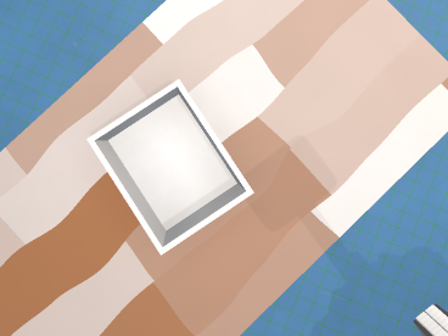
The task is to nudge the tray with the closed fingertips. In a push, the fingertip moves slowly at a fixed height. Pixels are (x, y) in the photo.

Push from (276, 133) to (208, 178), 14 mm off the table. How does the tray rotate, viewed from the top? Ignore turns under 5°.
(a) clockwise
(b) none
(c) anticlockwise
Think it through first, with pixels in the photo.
In the photo, it goes mostly left.
The center of mass is at (171, 163).
The push's line passes below the center of mass.
Pushing left, below the center of mass, turns it clockwise.
Answer: a
